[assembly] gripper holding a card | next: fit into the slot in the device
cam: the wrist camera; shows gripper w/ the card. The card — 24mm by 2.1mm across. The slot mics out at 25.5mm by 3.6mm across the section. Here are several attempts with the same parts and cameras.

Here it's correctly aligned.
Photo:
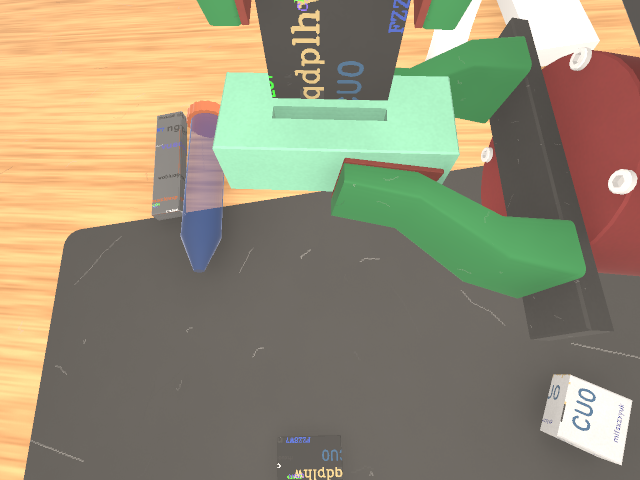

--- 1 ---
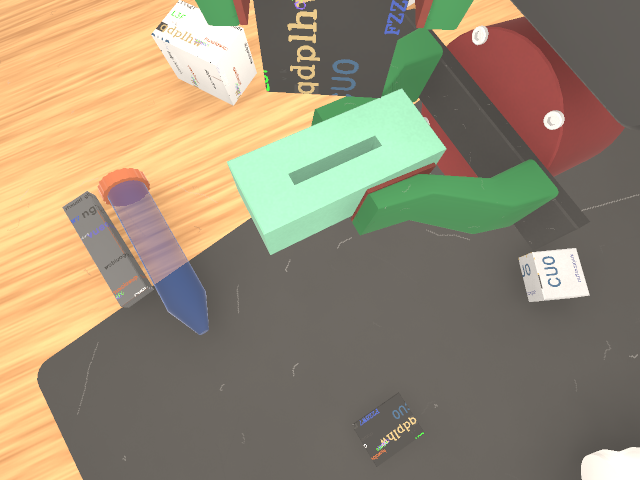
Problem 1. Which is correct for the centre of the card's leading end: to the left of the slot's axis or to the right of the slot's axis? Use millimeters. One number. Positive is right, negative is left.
-4
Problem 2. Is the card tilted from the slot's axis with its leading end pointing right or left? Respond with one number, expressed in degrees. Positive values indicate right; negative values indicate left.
0.0
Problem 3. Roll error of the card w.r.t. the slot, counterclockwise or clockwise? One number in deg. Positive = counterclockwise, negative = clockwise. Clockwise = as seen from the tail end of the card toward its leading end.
-30.1
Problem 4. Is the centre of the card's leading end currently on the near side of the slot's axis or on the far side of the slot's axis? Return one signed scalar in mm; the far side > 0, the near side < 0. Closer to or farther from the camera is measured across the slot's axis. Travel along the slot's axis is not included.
5
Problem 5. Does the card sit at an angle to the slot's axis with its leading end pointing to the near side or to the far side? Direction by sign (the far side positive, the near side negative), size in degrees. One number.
0.0
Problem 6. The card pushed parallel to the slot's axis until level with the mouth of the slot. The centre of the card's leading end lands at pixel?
(320, 141)
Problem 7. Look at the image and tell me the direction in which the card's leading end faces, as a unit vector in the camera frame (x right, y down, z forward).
[-0.04, 0.33, 0.94]

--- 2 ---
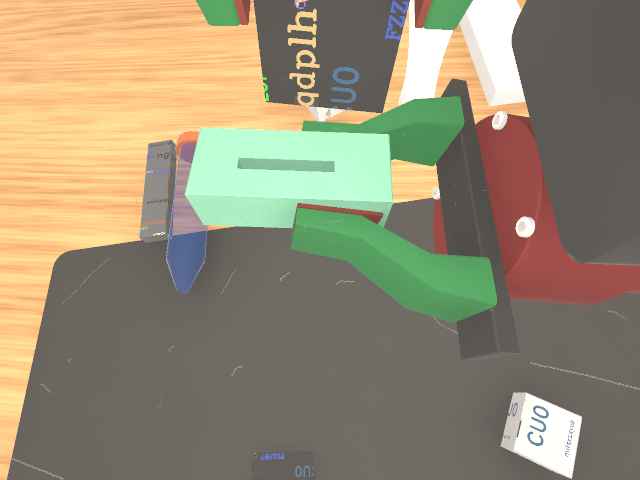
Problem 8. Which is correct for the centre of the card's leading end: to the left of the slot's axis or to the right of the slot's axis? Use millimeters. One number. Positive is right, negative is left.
9
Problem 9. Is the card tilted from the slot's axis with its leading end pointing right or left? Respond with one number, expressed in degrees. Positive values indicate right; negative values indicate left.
-1.8
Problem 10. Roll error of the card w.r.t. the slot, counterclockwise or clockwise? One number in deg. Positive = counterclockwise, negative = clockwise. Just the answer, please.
-3.4
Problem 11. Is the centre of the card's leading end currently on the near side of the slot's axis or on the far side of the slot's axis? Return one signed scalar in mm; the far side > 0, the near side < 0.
-2
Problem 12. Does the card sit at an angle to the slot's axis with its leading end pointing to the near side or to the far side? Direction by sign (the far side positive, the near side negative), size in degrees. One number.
-3.7
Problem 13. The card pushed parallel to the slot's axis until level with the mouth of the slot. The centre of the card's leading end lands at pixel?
(322, 168)
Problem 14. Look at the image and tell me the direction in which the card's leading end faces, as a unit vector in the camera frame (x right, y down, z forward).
[-0.04, 0.48, 0.87]

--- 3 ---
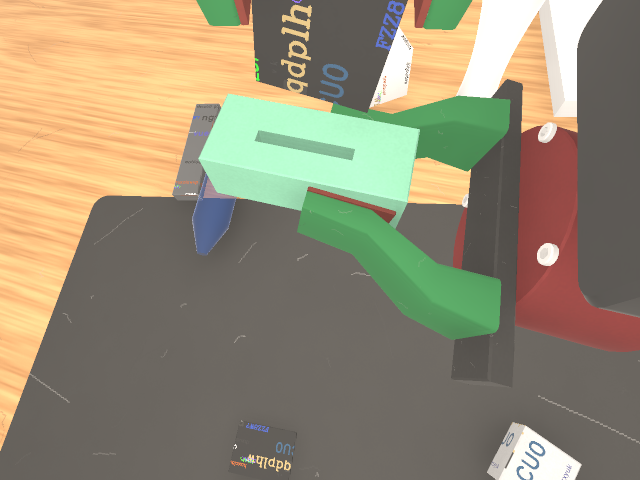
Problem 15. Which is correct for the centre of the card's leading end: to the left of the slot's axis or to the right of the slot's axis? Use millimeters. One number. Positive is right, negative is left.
3
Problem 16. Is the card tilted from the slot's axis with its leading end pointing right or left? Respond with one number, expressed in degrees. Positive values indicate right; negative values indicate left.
-7.6
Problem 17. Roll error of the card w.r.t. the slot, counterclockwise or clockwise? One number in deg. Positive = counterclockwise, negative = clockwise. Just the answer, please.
0.1
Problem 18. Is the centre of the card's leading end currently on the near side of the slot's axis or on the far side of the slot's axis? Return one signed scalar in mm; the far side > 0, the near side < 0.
0
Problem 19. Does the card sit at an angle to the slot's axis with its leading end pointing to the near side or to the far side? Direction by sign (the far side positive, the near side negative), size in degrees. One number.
1.6
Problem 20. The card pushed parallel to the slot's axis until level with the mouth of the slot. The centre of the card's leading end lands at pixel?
(314, 144)
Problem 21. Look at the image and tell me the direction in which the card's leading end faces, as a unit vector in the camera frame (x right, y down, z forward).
[-0.13, 0.36, 0.92]

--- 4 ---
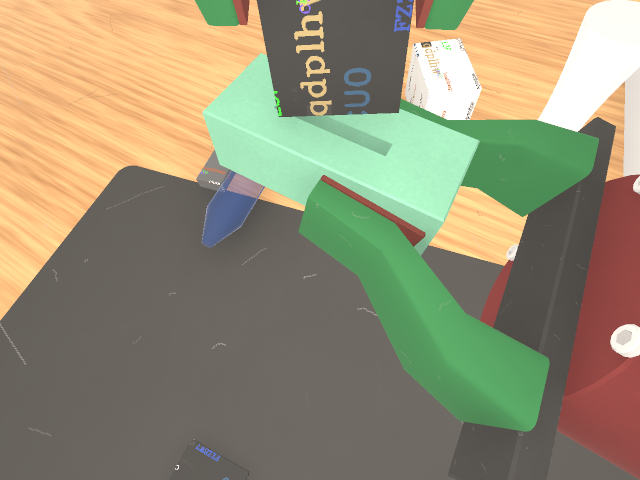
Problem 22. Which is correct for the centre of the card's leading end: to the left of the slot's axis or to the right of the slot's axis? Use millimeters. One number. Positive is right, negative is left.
1
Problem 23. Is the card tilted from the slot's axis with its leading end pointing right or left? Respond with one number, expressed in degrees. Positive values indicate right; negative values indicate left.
6.7
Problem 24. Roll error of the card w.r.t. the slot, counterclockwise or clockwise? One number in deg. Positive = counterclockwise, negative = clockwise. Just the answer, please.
26.6
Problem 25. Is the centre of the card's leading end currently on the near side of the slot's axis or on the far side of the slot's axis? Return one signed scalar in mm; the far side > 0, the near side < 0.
2
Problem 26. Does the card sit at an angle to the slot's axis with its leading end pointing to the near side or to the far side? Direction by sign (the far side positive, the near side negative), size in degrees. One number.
-7.9
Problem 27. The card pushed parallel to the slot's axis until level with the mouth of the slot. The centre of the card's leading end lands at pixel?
(337, 118)
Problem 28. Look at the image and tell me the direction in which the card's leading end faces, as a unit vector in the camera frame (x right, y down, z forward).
[0.07, 0.58, 0.81]

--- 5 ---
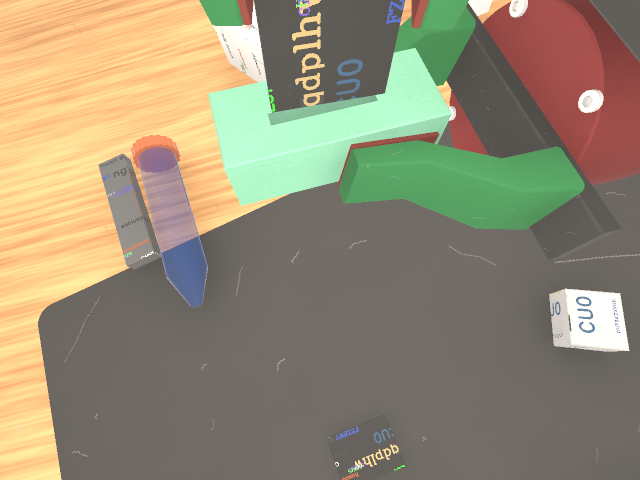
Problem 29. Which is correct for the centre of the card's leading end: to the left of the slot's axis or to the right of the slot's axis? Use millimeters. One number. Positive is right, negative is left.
1
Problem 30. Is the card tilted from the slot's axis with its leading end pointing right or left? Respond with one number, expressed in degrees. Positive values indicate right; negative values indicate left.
-0.9
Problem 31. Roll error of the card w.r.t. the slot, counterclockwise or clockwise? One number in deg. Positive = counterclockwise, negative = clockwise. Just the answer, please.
-2.7
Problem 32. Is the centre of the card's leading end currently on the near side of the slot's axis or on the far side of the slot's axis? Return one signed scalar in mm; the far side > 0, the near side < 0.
-4
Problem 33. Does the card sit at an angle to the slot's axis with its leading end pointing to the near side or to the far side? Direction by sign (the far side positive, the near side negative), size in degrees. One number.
-2.8
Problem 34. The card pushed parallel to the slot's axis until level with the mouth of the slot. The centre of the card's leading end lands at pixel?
(327, 121)
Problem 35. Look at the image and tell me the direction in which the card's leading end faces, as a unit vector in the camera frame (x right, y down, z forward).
[-0.01, 0.42, 0.91]

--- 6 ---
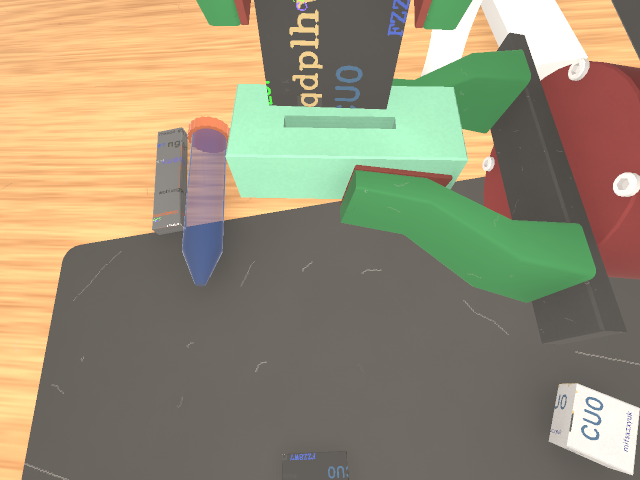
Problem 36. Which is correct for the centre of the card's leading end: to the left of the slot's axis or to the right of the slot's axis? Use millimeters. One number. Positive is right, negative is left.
-3
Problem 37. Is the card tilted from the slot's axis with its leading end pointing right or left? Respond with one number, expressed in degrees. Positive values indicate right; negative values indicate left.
-0.4
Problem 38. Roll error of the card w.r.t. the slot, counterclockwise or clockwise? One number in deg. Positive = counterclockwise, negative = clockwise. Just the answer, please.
-1.0
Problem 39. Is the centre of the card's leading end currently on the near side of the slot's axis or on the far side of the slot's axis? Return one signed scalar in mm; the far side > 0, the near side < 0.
-2
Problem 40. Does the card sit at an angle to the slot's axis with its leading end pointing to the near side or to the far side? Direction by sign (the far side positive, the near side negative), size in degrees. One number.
-3.8
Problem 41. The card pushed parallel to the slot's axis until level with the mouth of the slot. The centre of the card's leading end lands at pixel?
(327, 129)
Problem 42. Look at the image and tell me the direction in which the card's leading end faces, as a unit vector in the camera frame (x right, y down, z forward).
[-0.01, 0.48, 0.88]

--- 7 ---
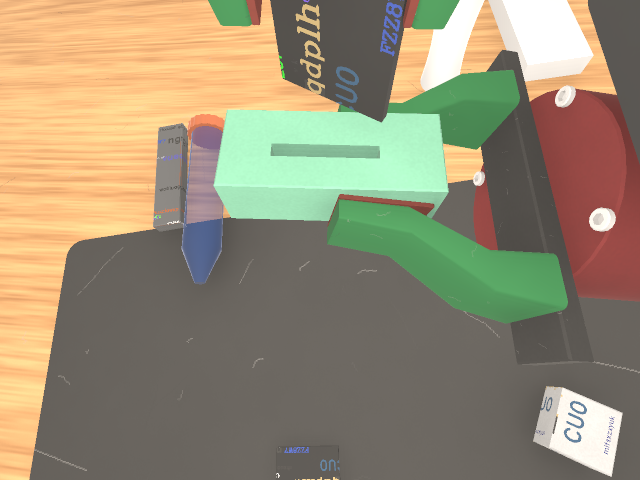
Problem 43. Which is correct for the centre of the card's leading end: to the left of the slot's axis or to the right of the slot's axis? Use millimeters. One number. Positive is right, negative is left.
1
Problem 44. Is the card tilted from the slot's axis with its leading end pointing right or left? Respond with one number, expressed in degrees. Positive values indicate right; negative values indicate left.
1.2
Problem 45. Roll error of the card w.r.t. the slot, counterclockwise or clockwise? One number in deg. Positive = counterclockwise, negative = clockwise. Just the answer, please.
-29.6
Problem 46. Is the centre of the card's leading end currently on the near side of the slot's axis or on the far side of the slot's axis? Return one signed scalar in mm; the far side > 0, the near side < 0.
5
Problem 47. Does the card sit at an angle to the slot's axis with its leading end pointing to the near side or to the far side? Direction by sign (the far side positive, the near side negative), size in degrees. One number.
-0.7
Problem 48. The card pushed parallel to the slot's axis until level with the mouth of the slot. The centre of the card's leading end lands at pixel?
(331, 133)
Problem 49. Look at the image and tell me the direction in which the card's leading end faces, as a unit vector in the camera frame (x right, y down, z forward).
[0.03, 0.39, 0.92]
